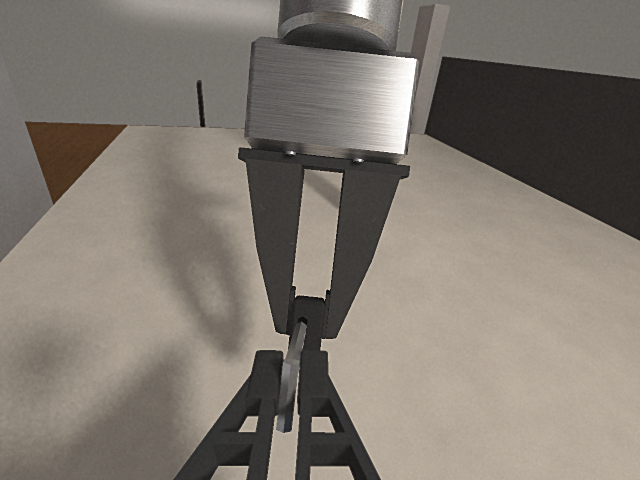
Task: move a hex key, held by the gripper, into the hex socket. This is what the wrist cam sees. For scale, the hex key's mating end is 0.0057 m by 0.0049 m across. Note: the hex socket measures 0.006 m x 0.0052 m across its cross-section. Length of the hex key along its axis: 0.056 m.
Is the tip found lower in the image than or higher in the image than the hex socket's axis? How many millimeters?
higher, 2 mm

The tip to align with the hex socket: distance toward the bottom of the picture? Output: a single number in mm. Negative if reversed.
2

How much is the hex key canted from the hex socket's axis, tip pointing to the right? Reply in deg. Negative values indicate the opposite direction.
0.0

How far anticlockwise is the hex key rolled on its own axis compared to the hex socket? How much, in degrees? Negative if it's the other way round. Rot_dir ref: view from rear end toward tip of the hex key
0.0
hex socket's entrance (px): (302, 322)
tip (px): (301, 327)
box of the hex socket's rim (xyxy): [297, 316, 307, 327]
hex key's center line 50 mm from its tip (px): (291, 367)
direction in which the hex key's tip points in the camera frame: [0.00, -0.01, 1.00]
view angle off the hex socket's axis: 14.2 degrees
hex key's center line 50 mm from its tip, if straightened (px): (291, 367)
